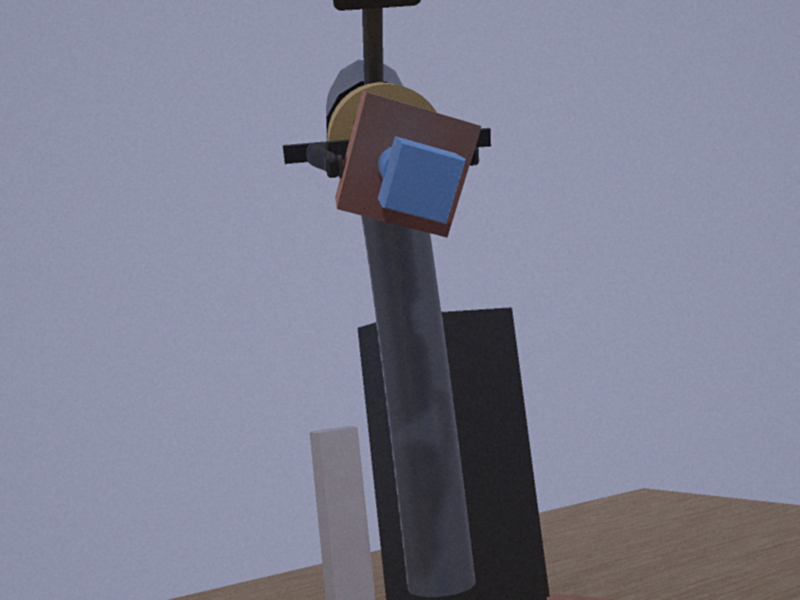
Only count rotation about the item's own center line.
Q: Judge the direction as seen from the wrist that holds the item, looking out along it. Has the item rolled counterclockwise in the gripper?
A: yes

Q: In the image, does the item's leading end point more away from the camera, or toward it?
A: toward

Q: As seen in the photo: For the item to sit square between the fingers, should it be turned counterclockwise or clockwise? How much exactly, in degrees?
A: counterclockwise, 20.0°

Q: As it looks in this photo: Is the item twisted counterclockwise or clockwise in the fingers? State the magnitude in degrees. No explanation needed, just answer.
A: clockwise, 20.0°
